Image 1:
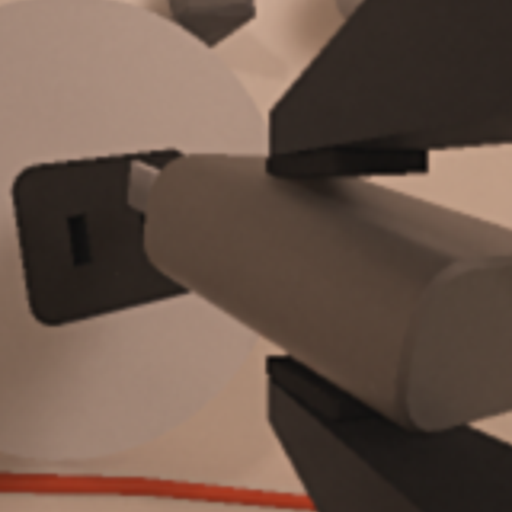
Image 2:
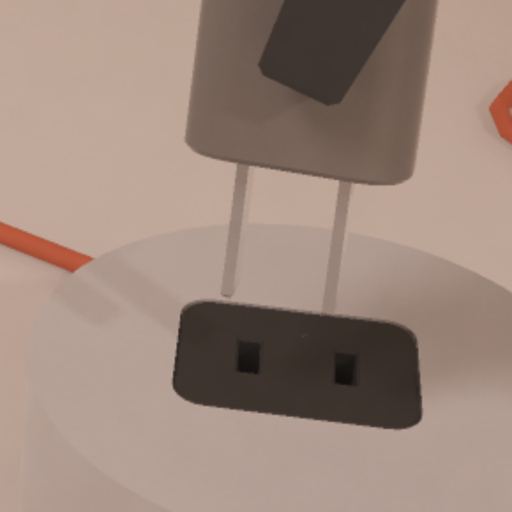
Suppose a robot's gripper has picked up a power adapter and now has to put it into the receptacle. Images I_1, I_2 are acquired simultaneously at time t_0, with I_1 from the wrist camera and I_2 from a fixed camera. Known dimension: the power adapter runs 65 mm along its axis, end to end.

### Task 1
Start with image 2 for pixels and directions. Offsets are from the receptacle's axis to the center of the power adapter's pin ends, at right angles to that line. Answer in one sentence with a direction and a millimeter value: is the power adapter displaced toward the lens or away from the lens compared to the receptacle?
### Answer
It is displaced 8.1 mm toward the lens.
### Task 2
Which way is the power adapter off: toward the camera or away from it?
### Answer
Toward the camera, 8.1 mm.
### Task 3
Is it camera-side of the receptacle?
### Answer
Yes.
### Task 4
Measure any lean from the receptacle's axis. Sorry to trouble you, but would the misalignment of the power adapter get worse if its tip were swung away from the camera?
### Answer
No
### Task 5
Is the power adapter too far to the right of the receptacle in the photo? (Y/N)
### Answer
N
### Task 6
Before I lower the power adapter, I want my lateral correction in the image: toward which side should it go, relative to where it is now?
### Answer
The right.
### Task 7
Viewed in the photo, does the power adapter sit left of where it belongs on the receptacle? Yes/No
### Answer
Yes
